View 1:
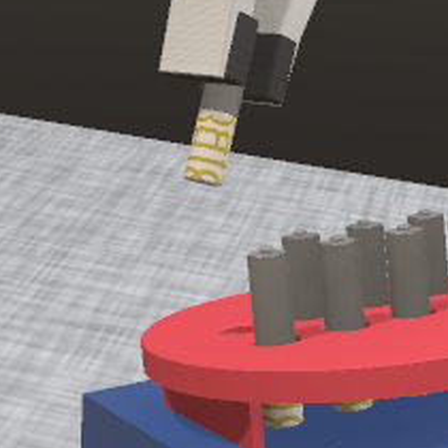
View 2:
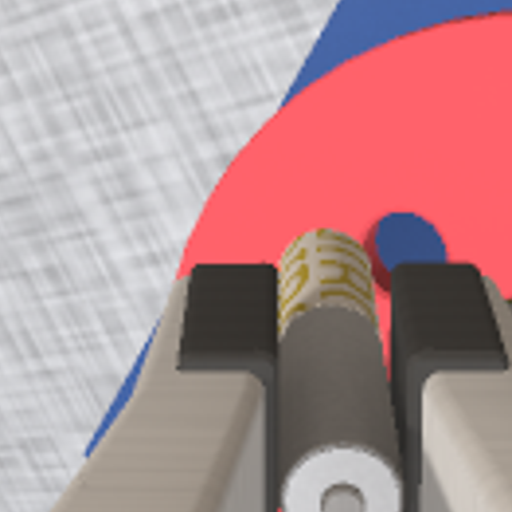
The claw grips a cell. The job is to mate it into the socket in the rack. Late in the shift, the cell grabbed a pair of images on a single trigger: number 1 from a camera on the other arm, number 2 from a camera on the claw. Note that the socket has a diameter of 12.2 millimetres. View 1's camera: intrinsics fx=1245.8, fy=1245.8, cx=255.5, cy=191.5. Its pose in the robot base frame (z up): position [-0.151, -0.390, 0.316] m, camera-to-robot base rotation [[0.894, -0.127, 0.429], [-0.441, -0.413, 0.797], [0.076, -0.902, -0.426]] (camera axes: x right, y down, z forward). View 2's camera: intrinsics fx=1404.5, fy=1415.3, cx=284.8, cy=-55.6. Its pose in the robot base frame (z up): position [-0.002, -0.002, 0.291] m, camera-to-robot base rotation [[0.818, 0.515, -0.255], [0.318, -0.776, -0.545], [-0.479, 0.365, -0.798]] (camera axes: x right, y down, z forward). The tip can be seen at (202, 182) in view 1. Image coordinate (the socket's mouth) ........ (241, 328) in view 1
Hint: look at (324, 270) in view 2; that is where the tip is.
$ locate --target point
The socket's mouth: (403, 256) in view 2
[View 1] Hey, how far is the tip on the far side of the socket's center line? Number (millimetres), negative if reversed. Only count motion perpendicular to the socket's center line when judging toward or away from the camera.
5.8

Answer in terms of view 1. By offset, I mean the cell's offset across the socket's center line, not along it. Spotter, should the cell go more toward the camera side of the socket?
Yes

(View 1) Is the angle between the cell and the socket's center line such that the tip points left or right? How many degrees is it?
19° left

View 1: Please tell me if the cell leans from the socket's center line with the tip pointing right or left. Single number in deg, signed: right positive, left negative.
-19

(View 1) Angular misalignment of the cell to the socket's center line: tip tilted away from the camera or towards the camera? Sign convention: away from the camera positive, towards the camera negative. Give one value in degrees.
-10

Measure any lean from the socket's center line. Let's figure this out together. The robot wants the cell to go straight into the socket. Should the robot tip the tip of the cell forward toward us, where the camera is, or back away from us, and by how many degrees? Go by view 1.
Back away from us, 10 degrees.

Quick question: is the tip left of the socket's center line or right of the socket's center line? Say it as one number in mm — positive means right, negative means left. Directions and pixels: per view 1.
-6.5

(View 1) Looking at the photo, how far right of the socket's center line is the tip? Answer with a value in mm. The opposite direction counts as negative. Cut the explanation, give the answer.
-6.5

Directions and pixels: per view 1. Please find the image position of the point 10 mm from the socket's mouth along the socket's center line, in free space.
(237, 291)

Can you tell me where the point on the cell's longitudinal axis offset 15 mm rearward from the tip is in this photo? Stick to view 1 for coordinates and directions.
(214, 128)

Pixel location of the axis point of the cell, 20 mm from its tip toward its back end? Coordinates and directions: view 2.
(331, 357)

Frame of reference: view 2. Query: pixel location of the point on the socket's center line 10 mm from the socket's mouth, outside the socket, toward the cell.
(384, 275)

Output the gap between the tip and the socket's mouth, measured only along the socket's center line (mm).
39.5

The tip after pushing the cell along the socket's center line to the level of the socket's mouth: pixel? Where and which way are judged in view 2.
(408, 195)

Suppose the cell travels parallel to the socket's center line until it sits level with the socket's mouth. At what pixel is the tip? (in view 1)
(216, 326)
